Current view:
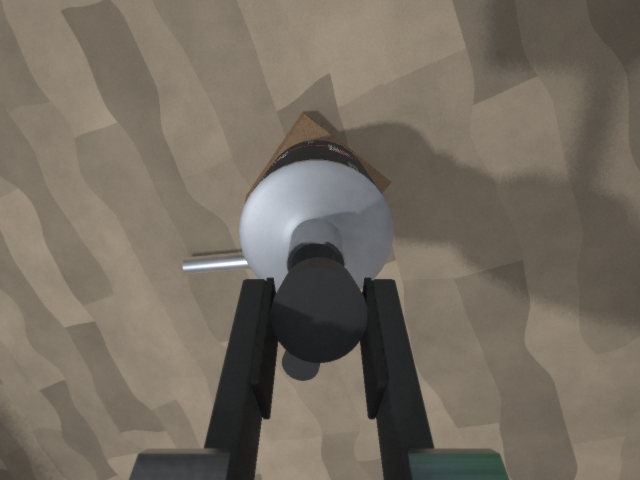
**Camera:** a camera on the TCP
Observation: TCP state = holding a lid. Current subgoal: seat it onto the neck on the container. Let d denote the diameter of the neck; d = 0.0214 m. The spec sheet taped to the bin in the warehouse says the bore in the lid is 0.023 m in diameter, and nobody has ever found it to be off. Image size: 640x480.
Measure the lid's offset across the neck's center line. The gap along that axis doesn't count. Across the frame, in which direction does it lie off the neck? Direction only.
right
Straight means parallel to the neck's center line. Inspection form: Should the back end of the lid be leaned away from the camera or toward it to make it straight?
The back end should be leaned 21° away from the camera.
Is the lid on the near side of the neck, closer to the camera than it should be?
No
